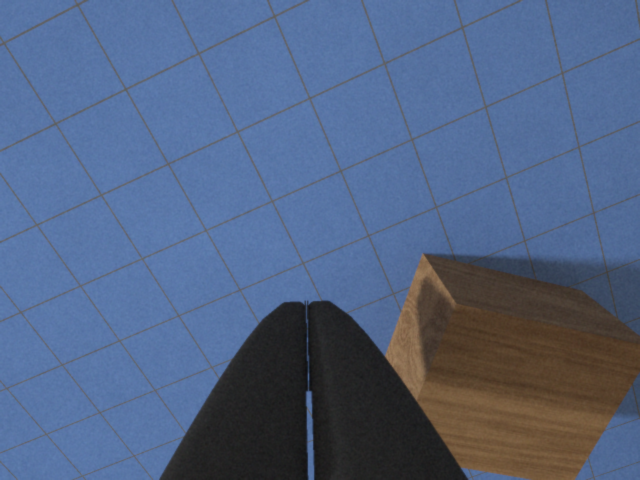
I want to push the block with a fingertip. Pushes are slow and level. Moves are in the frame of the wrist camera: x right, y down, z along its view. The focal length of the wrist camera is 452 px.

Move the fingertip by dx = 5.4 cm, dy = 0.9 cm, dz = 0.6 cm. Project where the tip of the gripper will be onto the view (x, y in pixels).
(464, 334)

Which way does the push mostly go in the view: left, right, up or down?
right

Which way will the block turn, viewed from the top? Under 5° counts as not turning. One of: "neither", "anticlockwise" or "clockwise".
clockwise

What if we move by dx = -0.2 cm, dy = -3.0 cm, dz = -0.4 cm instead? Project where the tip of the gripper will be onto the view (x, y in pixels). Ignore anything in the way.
(299, 222)

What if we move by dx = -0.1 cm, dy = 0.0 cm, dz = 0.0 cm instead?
(303, 312)

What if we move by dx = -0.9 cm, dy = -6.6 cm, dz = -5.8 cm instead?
(253, 32)

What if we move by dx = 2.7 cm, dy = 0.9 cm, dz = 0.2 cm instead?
(386, 338)

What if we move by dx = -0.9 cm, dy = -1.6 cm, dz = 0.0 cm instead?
(278, 265)
